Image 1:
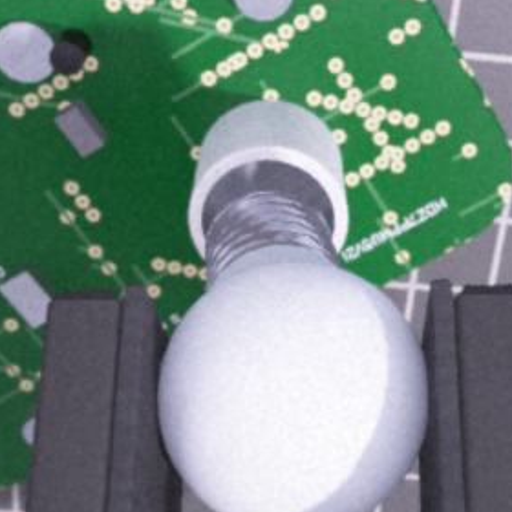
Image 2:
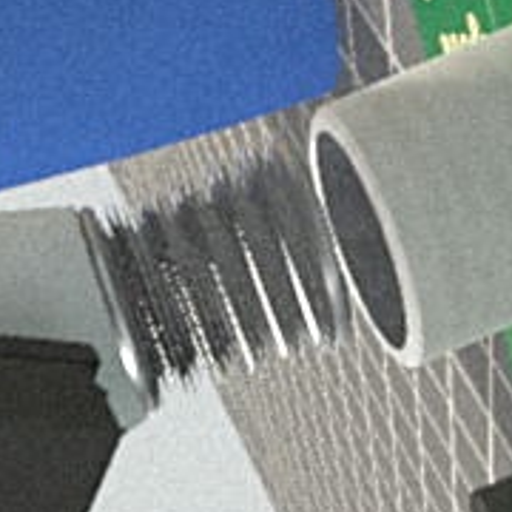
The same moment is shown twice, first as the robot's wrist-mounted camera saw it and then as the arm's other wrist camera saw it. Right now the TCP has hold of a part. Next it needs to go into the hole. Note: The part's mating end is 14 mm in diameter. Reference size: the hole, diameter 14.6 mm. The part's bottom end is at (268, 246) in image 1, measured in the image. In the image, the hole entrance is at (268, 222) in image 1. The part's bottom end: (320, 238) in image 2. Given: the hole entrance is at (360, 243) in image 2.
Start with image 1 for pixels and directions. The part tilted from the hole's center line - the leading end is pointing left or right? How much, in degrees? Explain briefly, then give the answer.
Leading end at (268, 246)
30 mm back along its center line: (296, 404)
If it were straight, that would be at (263, 408)
The difference has a component of 32.5 px right
At about 12.02 px/mm, that's 32.5 / 12.02 = 2.7 mm
Its rear end leans asin(2.7 / 30) = 5° that way, so its leading end points left
So: 5° left

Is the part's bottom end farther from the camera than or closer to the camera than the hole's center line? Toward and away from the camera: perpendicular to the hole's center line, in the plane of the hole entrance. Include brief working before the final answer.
Image 1: leading end at (268, 246), hole at (268, 222)
Image 2: leading end at (320, 238), hole at (360, 243)
Let g be the gap along the axis, d the offset away from image 1's camera, and s the offset to the right in image 1
s ≈ 0.1 mm
In image 1 it looks 2.6 mm out along the axis: 0.43 g + 0.9 d = 2.6
In image 2 it looks 2.2 mm out along the axis: 0.98 g - 0.15 d + 0.14 s = 2.2
Solving: g = 2.5 mm, d = 1.7 mm
So: farther

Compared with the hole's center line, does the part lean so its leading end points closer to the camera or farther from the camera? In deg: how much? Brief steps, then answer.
If it were straight, the part would be seen about 27° from end-on
It's seen about 26° from end-on
Its rear end leans 27 - 26 = 1° closer to the camera, so its leading end points farther from the camera
So: 1° farther
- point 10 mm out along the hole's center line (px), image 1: (267, 264)
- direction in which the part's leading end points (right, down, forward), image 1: [-0.15, -0.47, 0.87]
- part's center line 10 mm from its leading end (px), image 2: (170, 292)
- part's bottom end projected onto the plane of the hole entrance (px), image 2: (357, 222)
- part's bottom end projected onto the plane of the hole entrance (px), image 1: (268, 236)

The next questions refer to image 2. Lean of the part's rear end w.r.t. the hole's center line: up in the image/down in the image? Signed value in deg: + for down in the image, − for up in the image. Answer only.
-3

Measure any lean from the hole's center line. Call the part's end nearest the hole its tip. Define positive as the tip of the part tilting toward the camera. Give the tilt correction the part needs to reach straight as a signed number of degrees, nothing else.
-4
